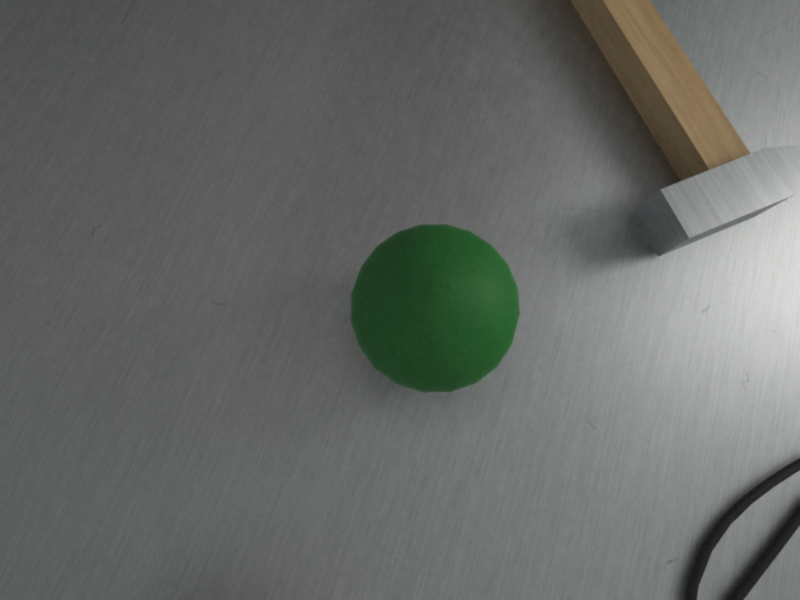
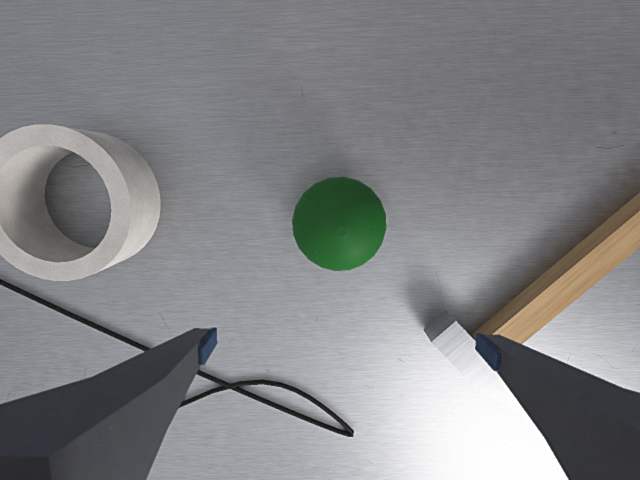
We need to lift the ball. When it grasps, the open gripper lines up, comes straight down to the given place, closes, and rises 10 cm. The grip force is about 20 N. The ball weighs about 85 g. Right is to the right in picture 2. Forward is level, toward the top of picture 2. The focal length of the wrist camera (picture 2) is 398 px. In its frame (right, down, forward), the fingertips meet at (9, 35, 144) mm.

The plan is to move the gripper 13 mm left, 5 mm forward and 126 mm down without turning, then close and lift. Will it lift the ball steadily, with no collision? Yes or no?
No

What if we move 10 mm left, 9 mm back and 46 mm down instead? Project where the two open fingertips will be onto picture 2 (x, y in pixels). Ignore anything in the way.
(221, 313) and (415, 317)

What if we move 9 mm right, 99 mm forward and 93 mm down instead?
(270, 96) and (439, 99)

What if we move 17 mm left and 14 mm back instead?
(173, 371) and (426, 376)

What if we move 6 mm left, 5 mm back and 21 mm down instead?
(217, 327) and (441, 331)
